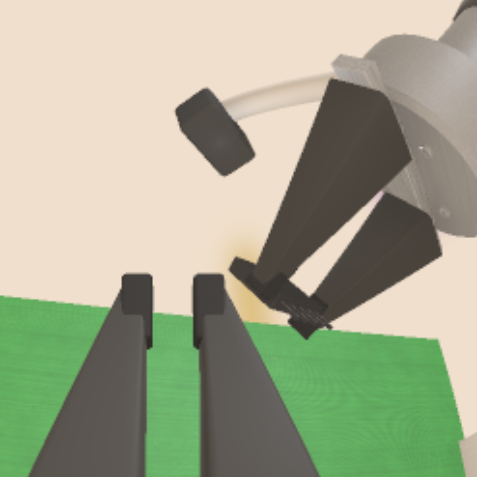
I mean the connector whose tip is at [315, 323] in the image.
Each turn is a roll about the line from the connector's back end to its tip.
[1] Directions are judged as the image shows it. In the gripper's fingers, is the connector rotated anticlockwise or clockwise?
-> anticlockwise
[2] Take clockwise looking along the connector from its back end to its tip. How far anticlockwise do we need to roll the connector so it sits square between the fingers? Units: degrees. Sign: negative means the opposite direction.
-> +18
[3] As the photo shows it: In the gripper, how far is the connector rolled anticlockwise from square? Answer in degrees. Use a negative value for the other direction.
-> +18
